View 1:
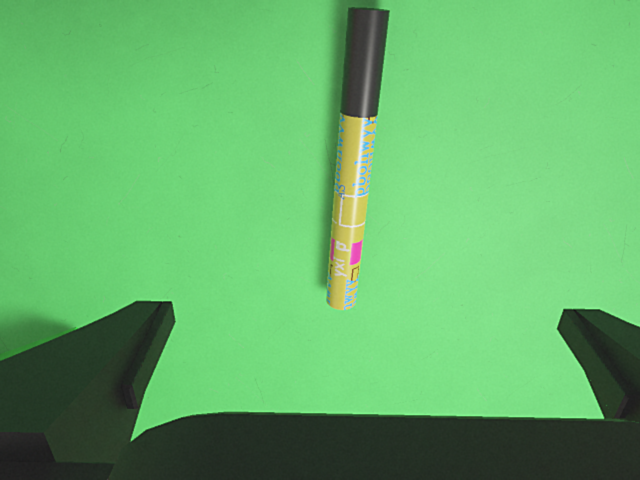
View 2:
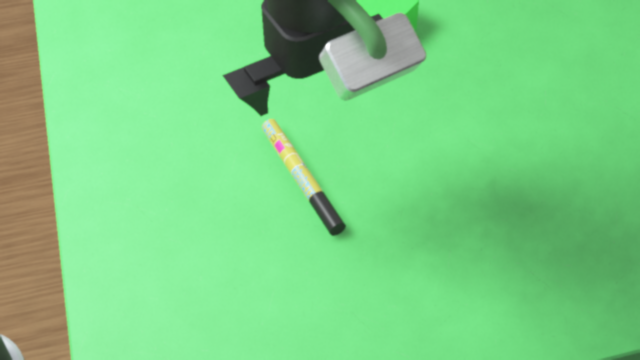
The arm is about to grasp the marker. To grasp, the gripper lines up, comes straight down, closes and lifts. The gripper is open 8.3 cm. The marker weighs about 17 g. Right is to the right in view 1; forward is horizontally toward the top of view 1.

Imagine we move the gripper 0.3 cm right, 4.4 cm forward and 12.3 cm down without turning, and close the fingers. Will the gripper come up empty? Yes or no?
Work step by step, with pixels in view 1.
Open fingertips: (253, 30) and (461, 33)
Their height above the table: 0.6 cm
Way in: clear.
The fingers overlap it by 1.0 cm from their tips.
Width at the pads: 1.5 cm
Once gripped, the pads press on it head-on.
Weight: about 17 g
Center of mass: (352, 177), 6.1 cm horizontally from the middle of where it's gripped
The pads can hold that.
Answer: No
